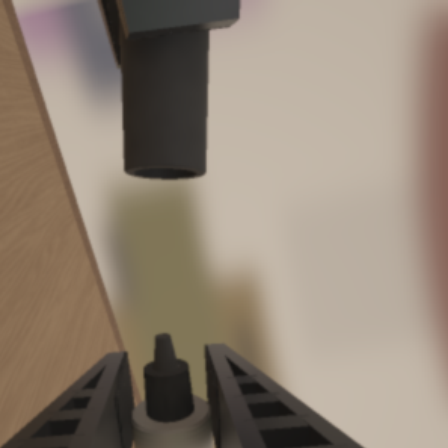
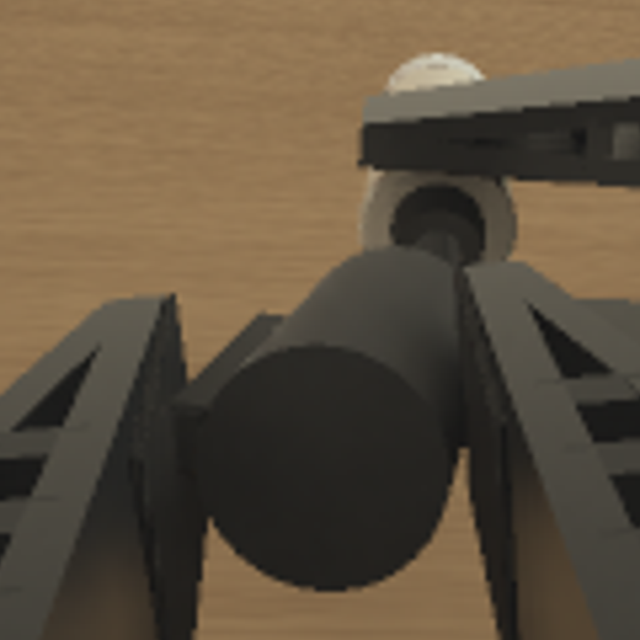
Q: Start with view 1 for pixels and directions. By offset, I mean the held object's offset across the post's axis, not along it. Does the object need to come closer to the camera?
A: Yes.

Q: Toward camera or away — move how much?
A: 4 mm toward the camera.

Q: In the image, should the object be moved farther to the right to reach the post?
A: No

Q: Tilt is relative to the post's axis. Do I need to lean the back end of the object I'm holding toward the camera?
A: Yes.

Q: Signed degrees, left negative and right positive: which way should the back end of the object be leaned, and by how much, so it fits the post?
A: -5°

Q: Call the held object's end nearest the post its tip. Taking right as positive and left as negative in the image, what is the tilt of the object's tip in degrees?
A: -5°
